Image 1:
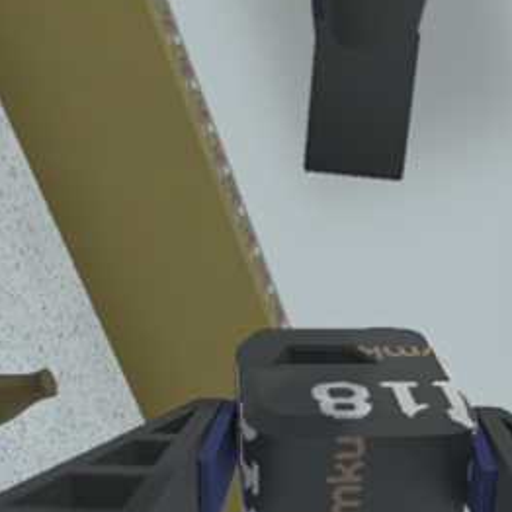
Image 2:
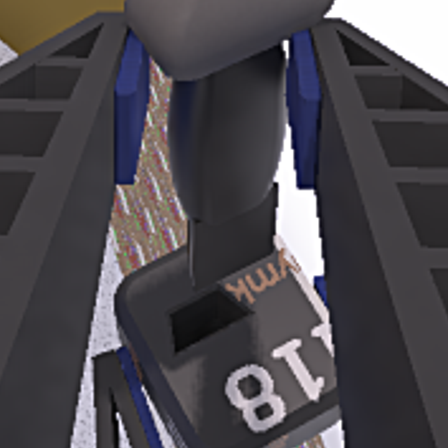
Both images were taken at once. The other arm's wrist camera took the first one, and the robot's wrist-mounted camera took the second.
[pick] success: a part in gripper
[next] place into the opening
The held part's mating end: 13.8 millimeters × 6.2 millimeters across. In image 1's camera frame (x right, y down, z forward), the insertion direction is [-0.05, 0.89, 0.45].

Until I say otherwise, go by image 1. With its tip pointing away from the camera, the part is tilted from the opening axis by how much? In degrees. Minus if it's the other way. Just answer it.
-9
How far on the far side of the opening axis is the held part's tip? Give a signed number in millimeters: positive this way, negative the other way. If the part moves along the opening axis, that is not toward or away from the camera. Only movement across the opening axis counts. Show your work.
Image 1: tip at (349, 175), opening at (322, 354)
Image 2: tip at (224, 258), opening at (203, 316)
Let g be the gap along the axis, d the offset away from image 1's camera, and s the offset to the right in image 1
s ≈ 2.8 mm
In image 1 it looks 24.9 mm out along the axis: 0.93 g + 0.37 d = 24.9
In image 2 it looks 8.7 mm out along the axis: 0.33 g + 0.88 d + 0.35 s = 8.7
Solving: g = 27.4 mm, d = -1.5 mm
Answer: -1.5
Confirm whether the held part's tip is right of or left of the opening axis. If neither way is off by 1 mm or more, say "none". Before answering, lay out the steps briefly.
Tip at (349, 175), opening at (322, 354)
Gap along the axis ≈ 27.4 mm
Pushed straight in, it lands at (340, 358)
Its miss has a component of 18.4 px right
Scale that way ≈ 6.58 px/mm
Offset = 18.4 / 6.58 = 2.8 mm
Answer: right
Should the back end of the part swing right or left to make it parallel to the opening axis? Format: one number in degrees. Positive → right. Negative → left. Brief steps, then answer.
Tip at (349, 175)
20 mm back along its center line: (365, 20)
If it were straight, that would be at (357, 18)
The difference has a component of 9.1 px right
At about 7.65 px/mm, that's 9.1 / 7.65 = 1.2 mm
Its back end leans asin(1.2 / 20) = 3° that way, so its tip points left
Answer: -3
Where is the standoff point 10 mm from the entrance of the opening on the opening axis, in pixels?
(325, 291)
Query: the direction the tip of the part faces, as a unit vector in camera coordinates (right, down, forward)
[-0.11, 0.95, 0.31]
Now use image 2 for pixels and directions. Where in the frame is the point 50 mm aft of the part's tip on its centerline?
(230, 43)
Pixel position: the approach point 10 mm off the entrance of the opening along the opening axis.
(203, 296)
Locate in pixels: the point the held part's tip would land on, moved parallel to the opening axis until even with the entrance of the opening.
(221, 318)
